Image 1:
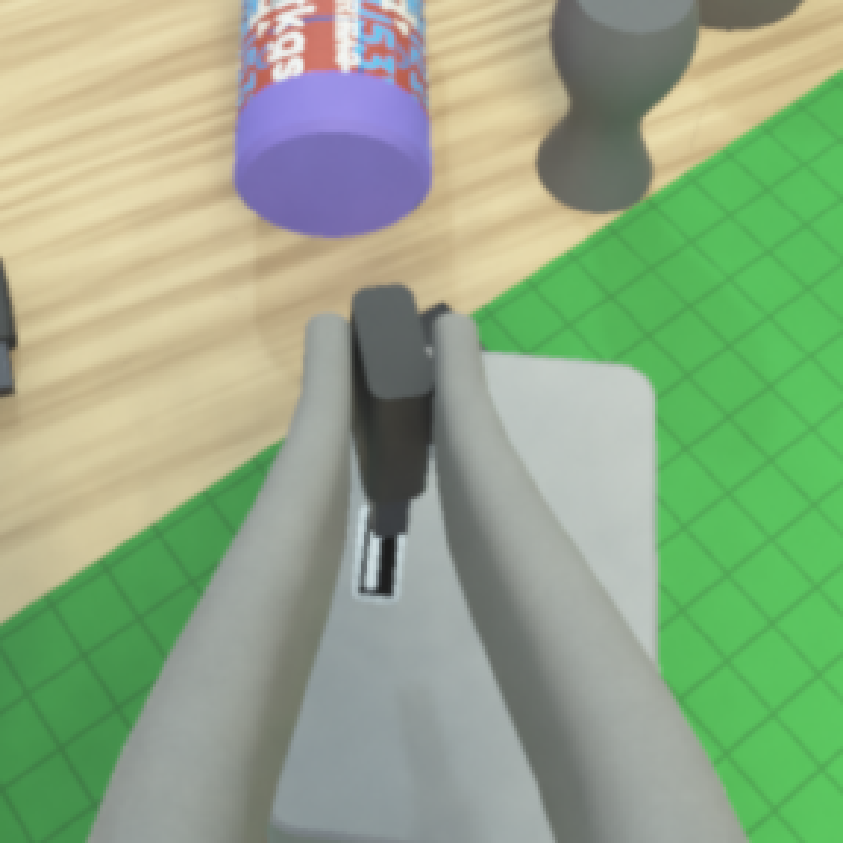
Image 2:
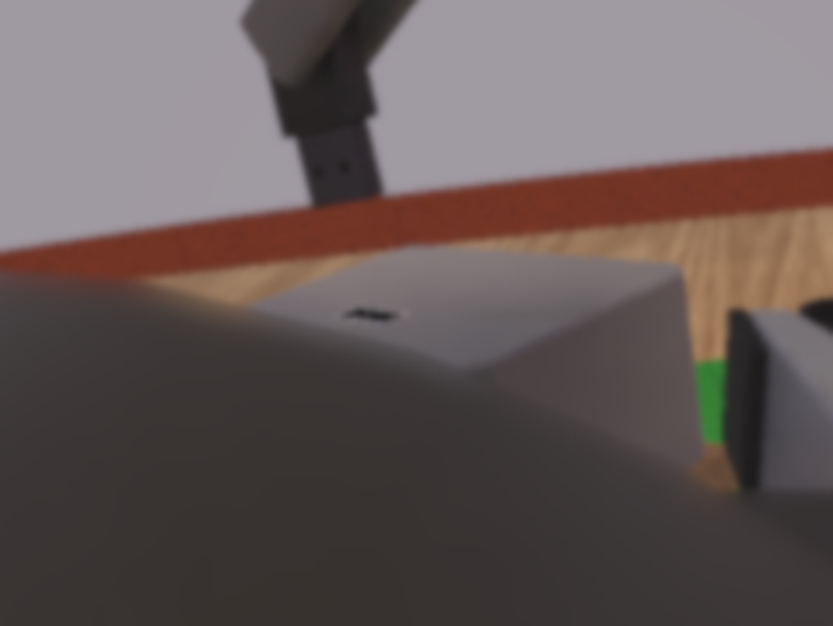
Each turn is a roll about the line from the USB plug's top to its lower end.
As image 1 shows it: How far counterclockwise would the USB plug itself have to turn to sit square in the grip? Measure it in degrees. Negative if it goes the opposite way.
-9

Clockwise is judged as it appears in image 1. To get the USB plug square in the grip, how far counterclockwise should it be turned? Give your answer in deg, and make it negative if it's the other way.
-9
